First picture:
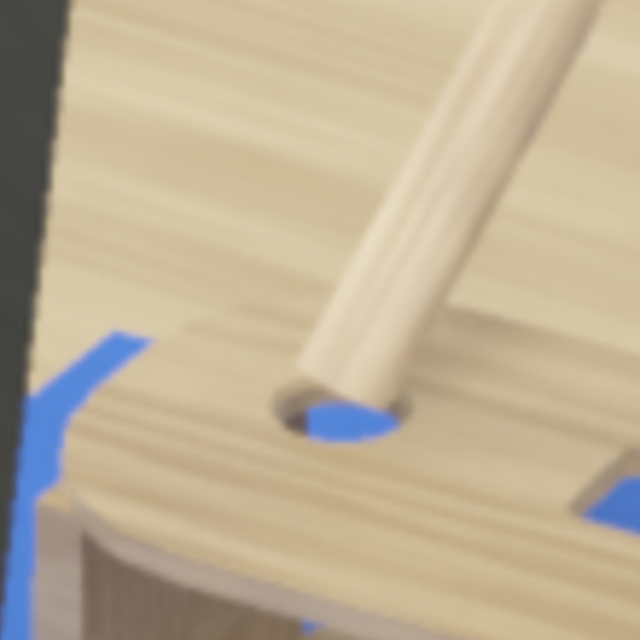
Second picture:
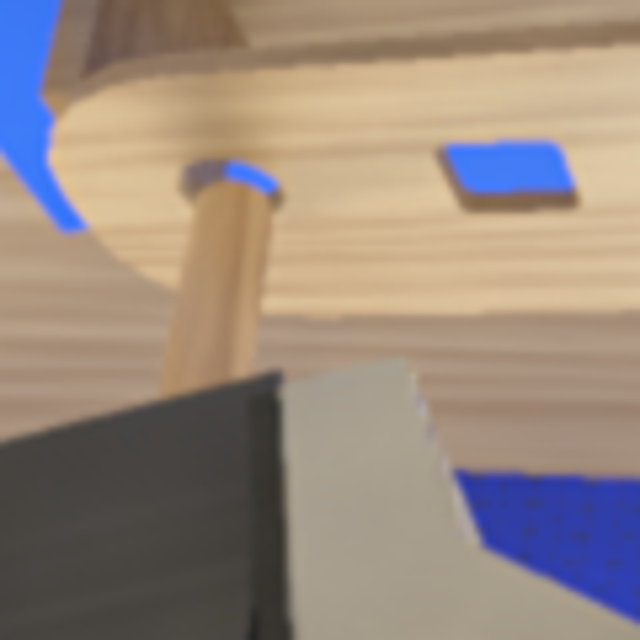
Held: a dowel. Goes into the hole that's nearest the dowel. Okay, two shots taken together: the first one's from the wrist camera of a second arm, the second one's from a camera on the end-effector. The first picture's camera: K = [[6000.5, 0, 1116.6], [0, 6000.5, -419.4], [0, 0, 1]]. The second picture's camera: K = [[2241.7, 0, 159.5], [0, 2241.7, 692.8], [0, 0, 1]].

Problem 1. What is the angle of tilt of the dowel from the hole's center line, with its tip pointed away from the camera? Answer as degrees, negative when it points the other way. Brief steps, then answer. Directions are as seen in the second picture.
If it were straight, the dowel would be seen about 61° from end-on
It's seen about 28° from end-on
Its rear end leans 61 - 28 = 33° towards the camera, so its tip points away from the camera
Answer: 33
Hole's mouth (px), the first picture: [341, 406]
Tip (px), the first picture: [341, 386]
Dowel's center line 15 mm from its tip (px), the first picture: [473, 143]
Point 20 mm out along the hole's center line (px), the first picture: [349, 78]
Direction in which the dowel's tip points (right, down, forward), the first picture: [-0.47, 0.88, -0.03]
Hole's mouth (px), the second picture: [229, 190]
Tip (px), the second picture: [232, 216]
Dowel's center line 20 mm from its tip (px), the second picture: [207, 368]
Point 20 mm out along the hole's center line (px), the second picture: [176, 453]
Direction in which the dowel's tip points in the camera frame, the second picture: [0.10, -0.64, 0.77]
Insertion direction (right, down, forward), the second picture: [0.18, -0.94, 0.29]
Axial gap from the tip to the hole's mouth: 1.7 mm
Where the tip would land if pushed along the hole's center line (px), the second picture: [237, 195]
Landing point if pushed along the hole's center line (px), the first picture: [341, 413]
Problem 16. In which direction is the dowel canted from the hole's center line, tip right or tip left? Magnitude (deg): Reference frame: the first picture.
27° left
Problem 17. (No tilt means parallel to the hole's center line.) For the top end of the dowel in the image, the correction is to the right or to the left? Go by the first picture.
left
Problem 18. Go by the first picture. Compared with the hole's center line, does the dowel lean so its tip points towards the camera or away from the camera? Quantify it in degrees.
20° towards
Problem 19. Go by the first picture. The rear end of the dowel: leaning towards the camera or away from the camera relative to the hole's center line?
Away
